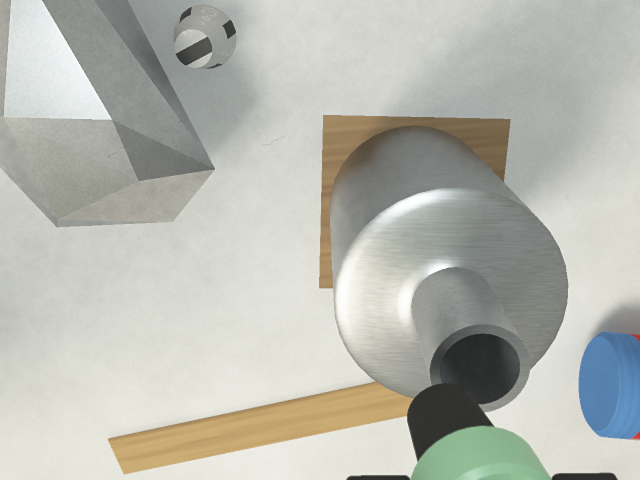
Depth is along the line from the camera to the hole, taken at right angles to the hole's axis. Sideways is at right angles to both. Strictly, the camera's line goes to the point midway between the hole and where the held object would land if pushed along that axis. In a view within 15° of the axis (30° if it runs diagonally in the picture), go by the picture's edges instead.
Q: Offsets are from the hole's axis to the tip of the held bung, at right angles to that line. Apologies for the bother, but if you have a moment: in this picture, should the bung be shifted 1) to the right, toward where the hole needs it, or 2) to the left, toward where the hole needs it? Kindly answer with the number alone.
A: 1
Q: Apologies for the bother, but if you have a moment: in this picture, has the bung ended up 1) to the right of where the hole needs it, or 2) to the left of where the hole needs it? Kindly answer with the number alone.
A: 2
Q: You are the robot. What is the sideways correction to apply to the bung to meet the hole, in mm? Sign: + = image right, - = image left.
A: +10 mm
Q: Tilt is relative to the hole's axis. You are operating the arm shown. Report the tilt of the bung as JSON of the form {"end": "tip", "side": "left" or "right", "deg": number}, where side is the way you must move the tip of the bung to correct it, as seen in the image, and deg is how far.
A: {"end": "tip", "side": "right", "deg": 6}
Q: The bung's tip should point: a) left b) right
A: b
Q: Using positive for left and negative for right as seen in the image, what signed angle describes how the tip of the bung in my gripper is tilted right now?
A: 6°
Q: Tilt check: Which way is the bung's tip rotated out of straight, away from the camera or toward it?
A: The tip is rotated 2° toward the camera.
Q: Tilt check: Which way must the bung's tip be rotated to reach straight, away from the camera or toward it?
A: The tip must be rotated 2° away from the camera.
